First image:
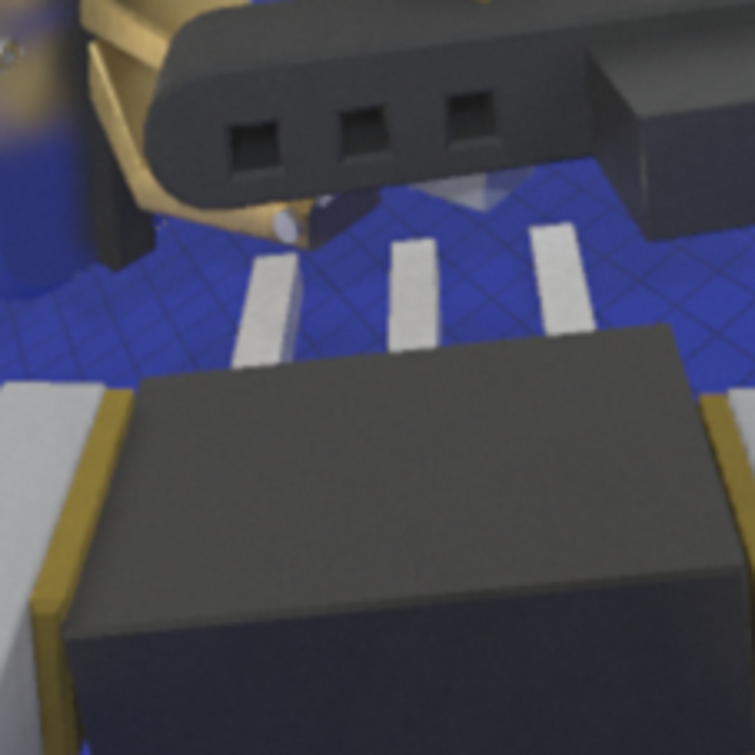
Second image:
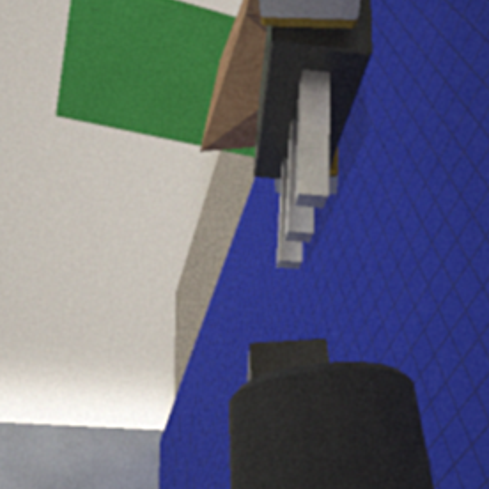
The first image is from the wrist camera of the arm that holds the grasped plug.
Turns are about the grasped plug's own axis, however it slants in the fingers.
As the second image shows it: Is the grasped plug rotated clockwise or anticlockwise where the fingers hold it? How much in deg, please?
7 deg clockwise
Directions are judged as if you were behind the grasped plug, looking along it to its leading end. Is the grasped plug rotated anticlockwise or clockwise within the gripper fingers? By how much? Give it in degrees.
7 deg anticlockwise
